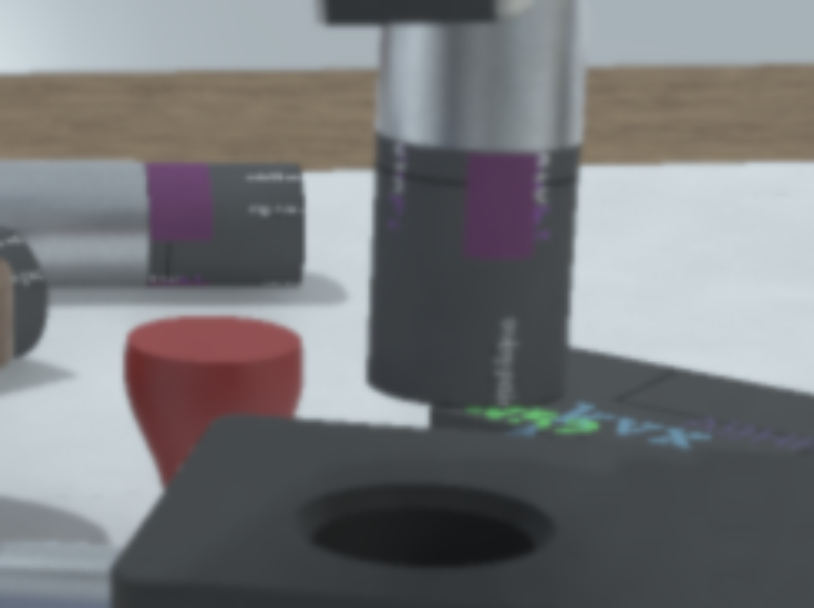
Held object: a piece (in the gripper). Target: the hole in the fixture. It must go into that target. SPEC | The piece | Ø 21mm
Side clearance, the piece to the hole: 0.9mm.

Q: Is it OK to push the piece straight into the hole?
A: No. Swing the piece's upper end 3° to the near side, pivoting on its tip. Shift the piece 4 mm left and 16 mm to the near side. Then guide it straight in.

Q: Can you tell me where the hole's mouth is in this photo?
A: [424, 524]

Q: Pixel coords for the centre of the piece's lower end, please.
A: [465, 388]

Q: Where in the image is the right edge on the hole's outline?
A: [536, 528]

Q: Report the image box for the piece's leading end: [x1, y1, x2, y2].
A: [365, 365, 565, 412]

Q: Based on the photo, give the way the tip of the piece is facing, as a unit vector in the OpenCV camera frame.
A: [-0.06, 0.94, 0.32]

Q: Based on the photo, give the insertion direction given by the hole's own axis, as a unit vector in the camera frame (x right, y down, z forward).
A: [-0.05, 0.92, 0.38]

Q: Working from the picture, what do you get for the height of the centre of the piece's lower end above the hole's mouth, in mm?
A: 10 mm

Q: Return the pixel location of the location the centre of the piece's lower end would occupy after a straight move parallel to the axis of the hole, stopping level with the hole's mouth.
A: [462, 478]

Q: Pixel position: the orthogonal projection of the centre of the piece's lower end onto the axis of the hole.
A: [427, 431]

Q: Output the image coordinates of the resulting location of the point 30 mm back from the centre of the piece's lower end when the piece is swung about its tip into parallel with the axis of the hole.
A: [476, 102]
